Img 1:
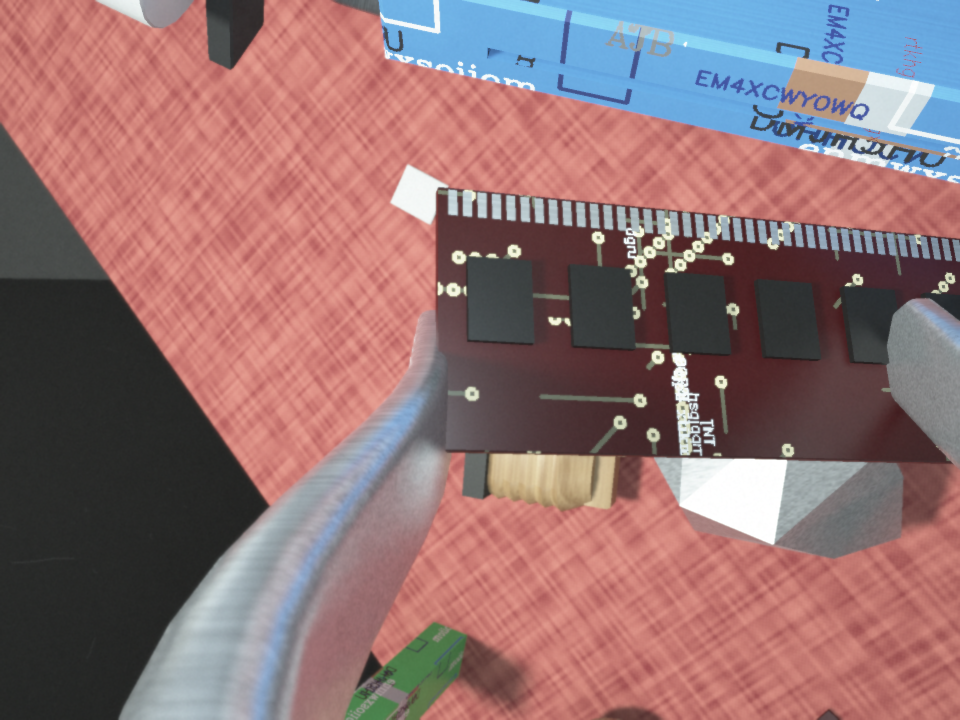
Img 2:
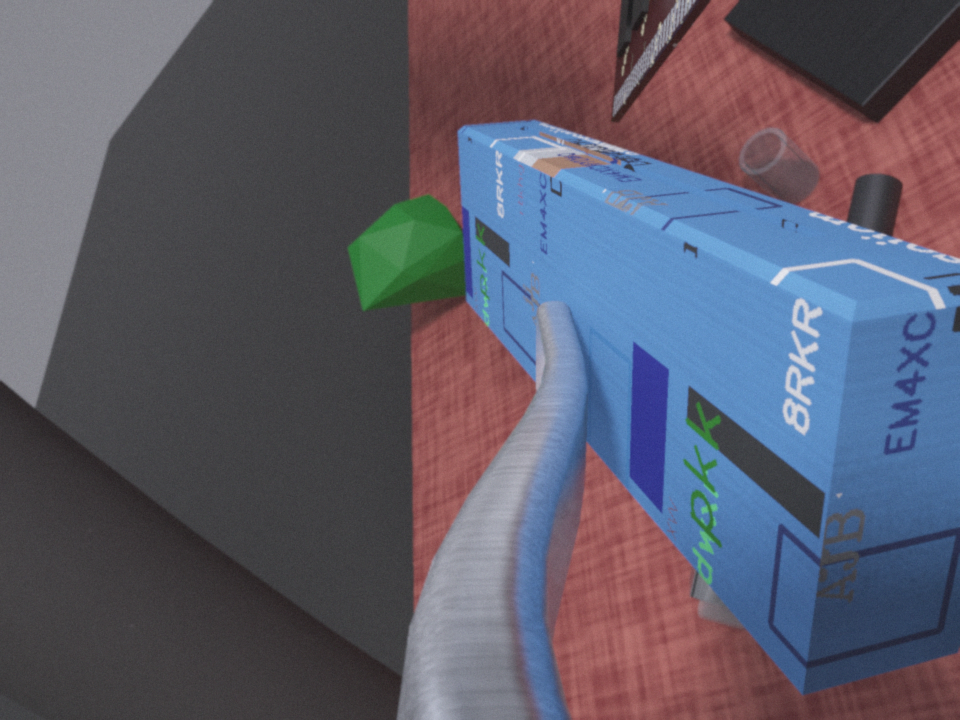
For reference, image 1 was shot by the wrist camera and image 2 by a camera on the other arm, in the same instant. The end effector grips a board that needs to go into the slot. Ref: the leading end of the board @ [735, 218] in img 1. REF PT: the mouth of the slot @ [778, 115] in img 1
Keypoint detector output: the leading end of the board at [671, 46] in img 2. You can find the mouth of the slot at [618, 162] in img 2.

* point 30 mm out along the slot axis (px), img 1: [750, 280]
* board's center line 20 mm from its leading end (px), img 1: [750, 350]
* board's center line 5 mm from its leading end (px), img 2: [674, 8]
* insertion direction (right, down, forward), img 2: [0.04, 0.93, 0.38]
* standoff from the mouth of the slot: 15 mm
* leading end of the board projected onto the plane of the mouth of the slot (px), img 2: [666, 161]
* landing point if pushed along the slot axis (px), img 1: [750, 141]
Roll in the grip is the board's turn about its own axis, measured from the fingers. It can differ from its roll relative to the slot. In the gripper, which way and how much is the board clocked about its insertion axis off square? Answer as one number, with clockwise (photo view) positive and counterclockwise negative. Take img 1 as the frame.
15.7°
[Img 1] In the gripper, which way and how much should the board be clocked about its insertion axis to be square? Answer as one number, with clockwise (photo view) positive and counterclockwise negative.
-15.7°
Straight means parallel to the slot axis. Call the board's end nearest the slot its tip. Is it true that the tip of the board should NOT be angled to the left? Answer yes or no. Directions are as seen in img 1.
yes
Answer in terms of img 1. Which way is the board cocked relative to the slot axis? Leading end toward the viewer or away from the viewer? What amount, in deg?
toward, 15.3 degrees
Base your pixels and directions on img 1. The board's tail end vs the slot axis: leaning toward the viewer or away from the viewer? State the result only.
away
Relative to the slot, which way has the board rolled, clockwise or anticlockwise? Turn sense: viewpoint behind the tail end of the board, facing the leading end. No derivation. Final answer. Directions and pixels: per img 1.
clockwise
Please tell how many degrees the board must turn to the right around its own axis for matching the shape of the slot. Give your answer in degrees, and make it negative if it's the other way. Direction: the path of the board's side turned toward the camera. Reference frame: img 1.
-15.7
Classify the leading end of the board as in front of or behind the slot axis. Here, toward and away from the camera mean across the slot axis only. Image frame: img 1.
behind
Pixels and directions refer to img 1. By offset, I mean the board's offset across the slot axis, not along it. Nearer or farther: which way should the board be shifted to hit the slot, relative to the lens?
Nearer
